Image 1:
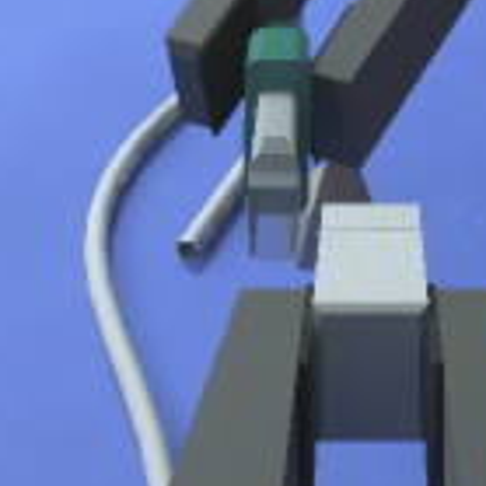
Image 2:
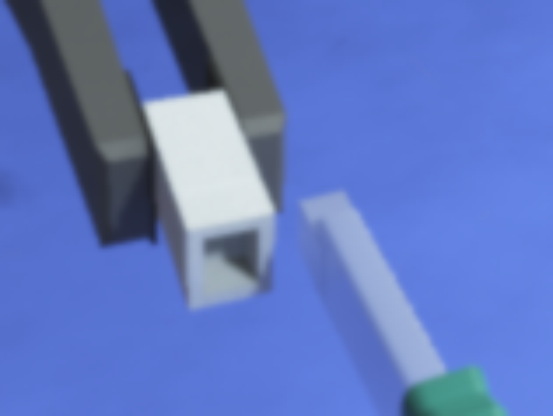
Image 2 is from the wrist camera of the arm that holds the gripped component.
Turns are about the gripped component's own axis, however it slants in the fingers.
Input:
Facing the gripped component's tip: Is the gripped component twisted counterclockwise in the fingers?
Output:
yes

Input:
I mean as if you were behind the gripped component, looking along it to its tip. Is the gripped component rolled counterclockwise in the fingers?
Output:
no

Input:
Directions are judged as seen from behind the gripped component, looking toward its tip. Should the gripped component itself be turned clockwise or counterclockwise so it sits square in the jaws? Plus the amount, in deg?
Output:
8.1 degrees counterclockwise

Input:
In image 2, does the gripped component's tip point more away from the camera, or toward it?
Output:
away
